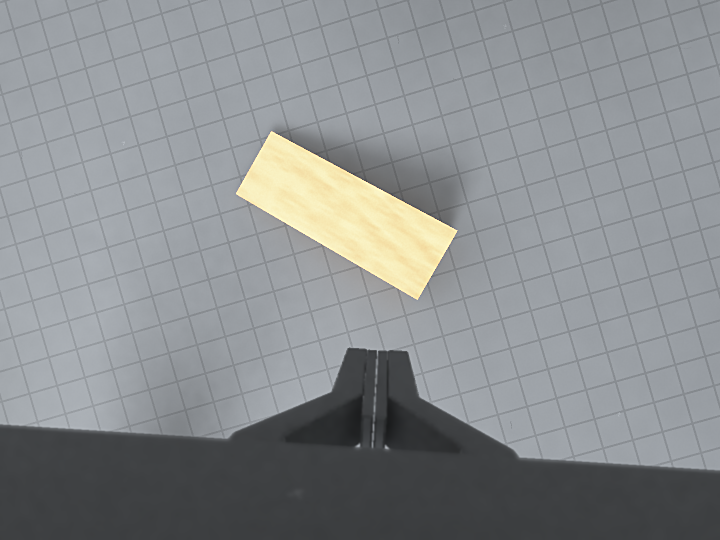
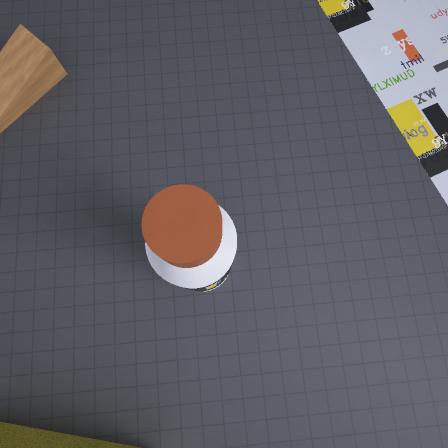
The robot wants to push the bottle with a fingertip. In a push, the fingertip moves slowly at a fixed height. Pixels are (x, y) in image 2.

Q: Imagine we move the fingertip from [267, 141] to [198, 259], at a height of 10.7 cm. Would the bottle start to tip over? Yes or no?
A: Yes
